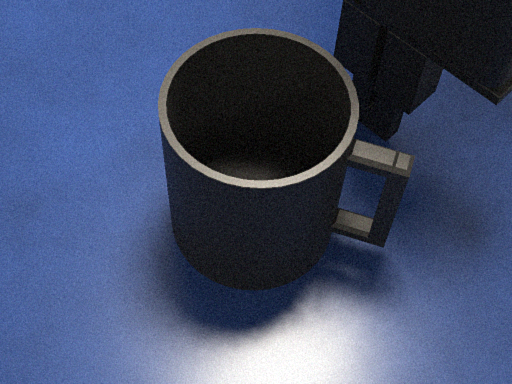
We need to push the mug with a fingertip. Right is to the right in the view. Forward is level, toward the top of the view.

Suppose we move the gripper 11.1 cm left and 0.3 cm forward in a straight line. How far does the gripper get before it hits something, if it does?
About 5.1 cm
